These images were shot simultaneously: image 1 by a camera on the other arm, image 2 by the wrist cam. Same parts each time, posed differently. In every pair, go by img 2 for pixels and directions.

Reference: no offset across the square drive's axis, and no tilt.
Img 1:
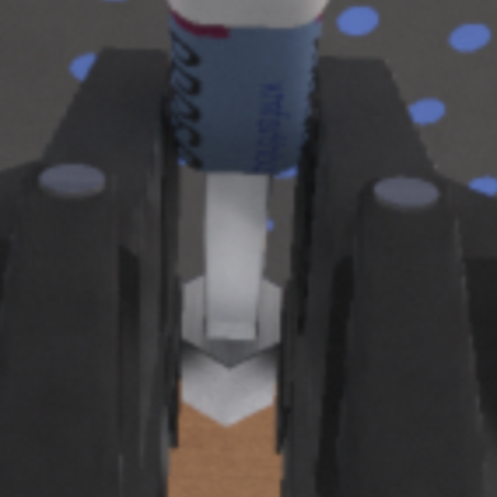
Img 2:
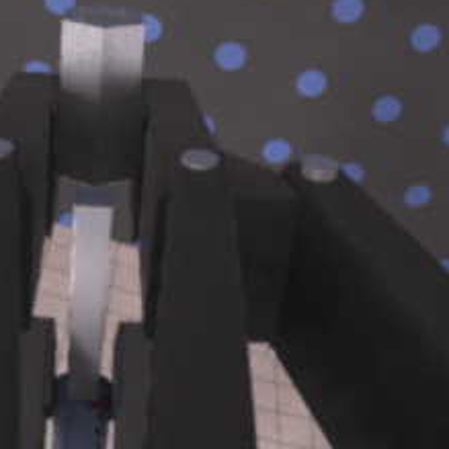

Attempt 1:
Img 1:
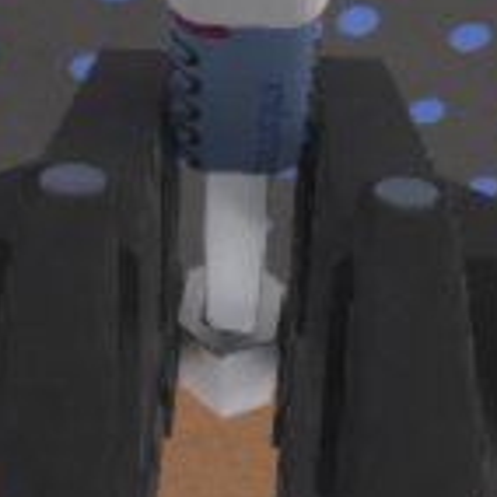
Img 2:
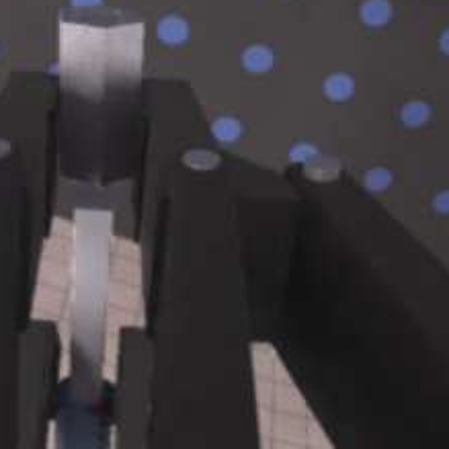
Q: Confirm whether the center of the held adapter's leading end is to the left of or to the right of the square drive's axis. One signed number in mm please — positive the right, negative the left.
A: 0.1
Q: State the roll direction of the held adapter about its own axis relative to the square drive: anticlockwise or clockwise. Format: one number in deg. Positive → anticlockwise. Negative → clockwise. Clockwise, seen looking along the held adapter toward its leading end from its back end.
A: 8.5
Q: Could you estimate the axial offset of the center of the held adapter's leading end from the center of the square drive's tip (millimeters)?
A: 5.6 mm

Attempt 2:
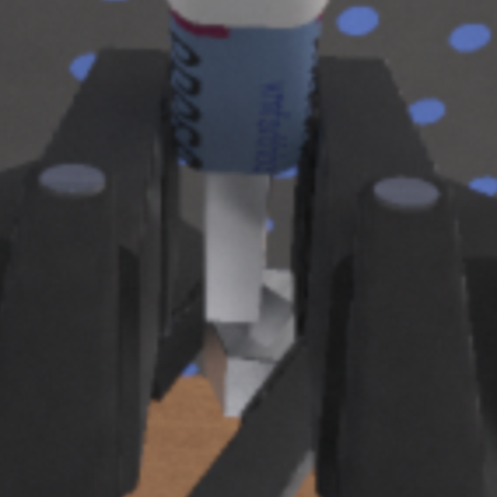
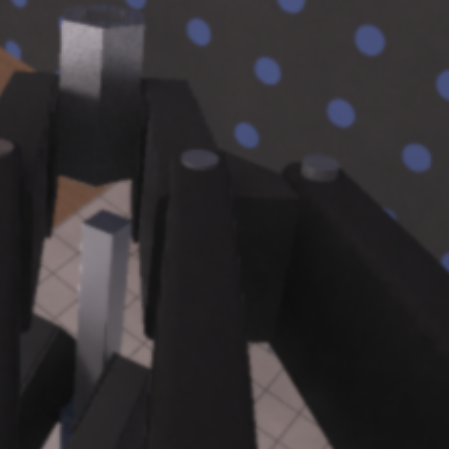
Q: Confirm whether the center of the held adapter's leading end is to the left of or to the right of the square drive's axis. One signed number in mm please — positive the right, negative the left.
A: -2.5
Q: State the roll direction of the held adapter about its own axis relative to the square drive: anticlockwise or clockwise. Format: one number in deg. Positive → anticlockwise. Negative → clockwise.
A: 34.1
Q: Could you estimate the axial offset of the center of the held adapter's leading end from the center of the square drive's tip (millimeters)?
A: 8.4 mm

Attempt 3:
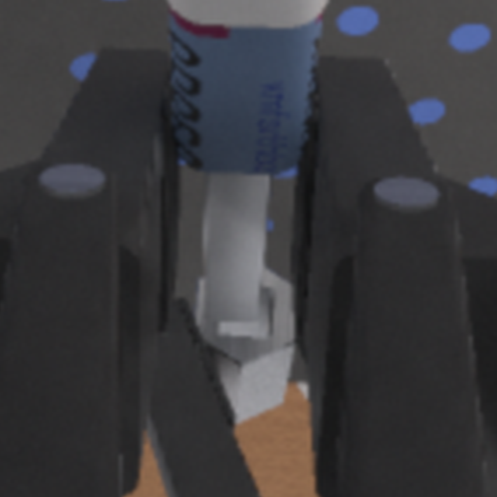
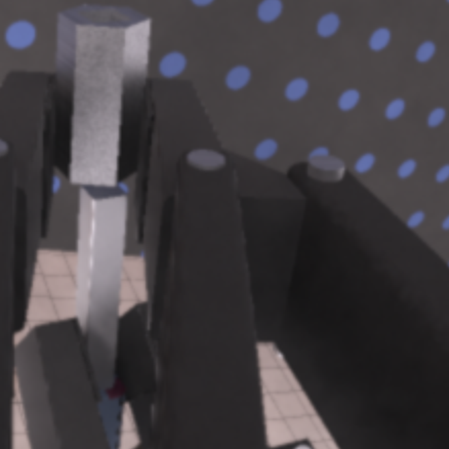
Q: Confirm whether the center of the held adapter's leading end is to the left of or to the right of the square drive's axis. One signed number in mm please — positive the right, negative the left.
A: -1.6
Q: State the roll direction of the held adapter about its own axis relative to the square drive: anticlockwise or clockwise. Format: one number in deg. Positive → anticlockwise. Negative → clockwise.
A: 2.6
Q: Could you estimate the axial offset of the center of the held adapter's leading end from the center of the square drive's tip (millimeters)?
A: 4.3 mm

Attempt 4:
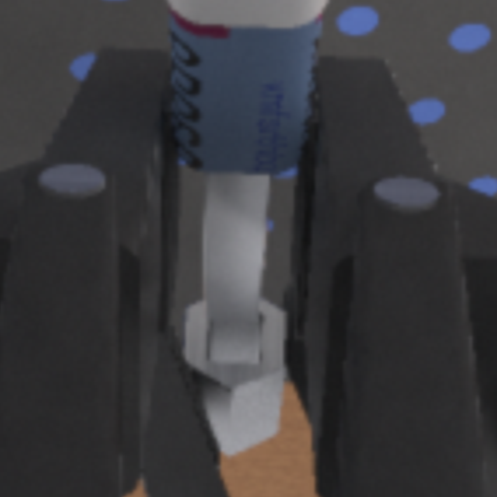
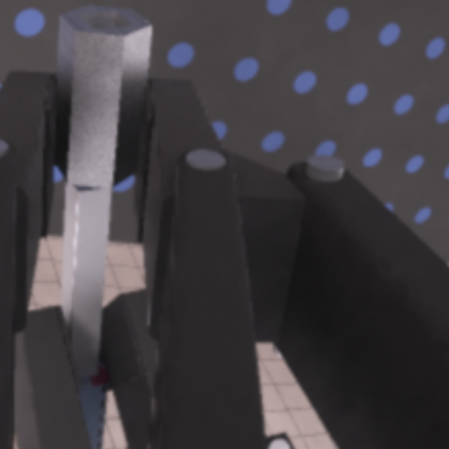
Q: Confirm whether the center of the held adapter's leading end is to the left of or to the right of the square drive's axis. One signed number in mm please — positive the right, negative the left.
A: 0.9
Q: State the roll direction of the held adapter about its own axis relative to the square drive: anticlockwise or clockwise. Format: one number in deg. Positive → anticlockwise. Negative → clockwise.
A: 0.7
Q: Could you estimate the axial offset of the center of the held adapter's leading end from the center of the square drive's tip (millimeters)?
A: 4.4 mm
